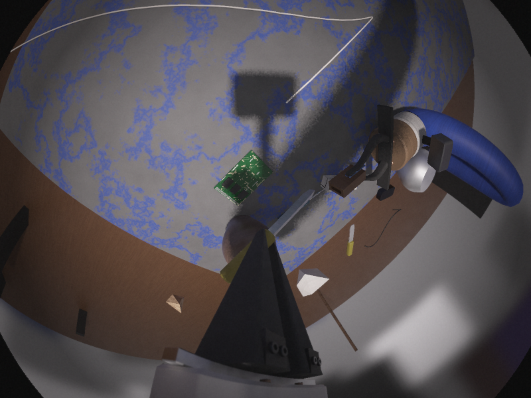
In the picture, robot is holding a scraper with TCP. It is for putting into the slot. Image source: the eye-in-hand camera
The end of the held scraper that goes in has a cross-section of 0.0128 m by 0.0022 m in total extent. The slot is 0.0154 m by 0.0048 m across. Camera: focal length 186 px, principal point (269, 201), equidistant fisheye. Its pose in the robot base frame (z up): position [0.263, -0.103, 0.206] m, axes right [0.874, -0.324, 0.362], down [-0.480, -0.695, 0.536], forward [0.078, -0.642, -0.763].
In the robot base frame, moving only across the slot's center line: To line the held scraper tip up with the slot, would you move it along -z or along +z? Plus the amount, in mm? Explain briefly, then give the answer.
Move down in the image ≈ 15.8 mm, along [0.12, -0.66, 0.74]
Move farther from the camera ≈ 1.7 mm, along [-0.11, -0.75, -0.65]
z: 15.8 × 0.74 + 1.7 × -0.65 = 10.6 mm
=> +z, 10.6 mm

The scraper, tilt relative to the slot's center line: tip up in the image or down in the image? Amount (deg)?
up, 9°

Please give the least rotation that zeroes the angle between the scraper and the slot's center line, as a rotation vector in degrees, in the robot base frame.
[-1, -9, -4]

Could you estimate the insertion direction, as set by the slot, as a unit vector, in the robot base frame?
[0.99, 0.00, -0.16]

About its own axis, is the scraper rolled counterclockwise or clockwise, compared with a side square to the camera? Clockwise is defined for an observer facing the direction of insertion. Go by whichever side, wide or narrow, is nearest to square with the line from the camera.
clockwise

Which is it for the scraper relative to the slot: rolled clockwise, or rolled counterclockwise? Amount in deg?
Hard to tell from this view: somewhere between 13° counterclockwise and 52° counterclockwise. A closer look or another angle would help.

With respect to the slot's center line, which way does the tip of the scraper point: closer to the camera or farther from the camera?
farther

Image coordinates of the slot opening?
(336, 189)

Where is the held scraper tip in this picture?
(312, 189)

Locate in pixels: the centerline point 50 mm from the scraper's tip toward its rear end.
(280, 223)

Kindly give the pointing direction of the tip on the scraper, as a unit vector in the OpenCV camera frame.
[0.69, -0.67, 0.27]

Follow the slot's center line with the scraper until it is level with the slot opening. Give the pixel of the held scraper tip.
(328, 178)

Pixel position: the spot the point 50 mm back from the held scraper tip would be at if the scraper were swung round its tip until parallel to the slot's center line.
(274, 217)
